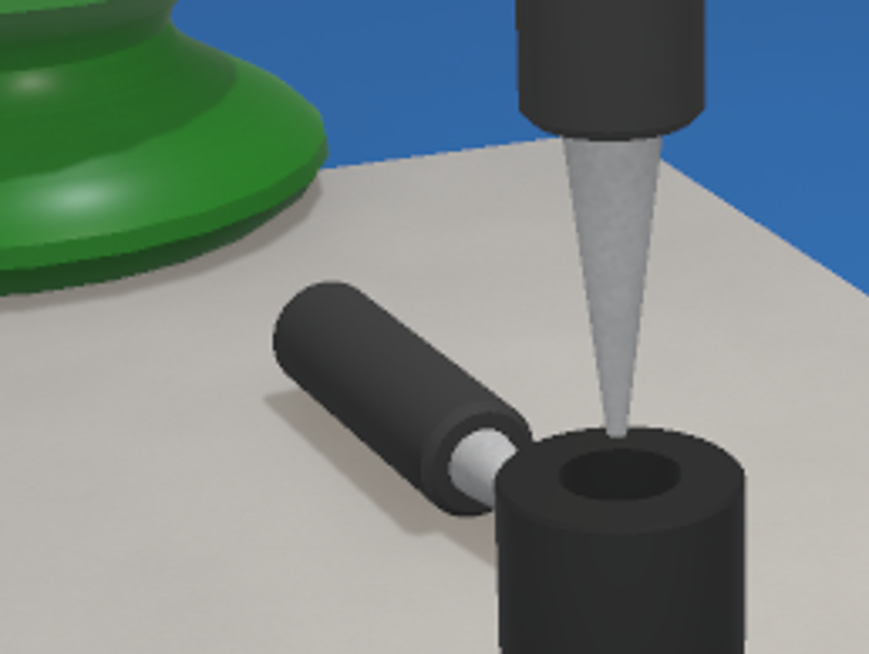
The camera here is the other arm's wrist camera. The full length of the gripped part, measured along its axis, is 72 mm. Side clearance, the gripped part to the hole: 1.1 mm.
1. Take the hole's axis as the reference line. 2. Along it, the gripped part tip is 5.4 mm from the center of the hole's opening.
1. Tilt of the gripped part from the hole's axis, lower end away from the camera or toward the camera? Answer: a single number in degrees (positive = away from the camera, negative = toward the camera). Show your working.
If it were straight, the gripped part would be seen about 66° from end-on
It's seen about 67° from end-on
Its back end leans 67 - 66 = 1° away from the camera, so its lower end points toward the camera
=> -1
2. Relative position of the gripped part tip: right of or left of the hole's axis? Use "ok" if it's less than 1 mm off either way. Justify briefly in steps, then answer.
Lower end at [616, 433], hole at [620, 474]
Gap along the axis ≈ 5.4 mm
Pushed straight in, it lands at [617, 495]
Its miss has a component of 2.6 px left
Scale that way ≈ 12.53 px/mm
Offset = 2.6 / 12.53 = 0.2 mm
=> ok
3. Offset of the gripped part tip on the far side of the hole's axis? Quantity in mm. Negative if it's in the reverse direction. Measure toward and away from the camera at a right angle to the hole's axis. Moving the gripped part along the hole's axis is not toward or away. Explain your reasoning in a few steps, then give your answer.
Lower end at [616, 433], hole at [620, 474]
Gap along the axis ≈ 5.4 mm
Pushed straight in, it lands at [617, 495]
Its miss has a component of 21.2 px toward the camera
Scale that way ≈ 5.27 px/mm
Offset = 21.2 / 5.27 = 4.0 mm
=> -4.0
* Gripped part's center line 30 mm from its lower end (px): [611, 62]
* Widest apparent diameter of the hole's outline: 125 px
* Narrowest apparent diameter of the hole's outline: 52 px
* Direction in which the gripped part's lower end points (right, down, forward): [-0.01, 0.94, 0.34]
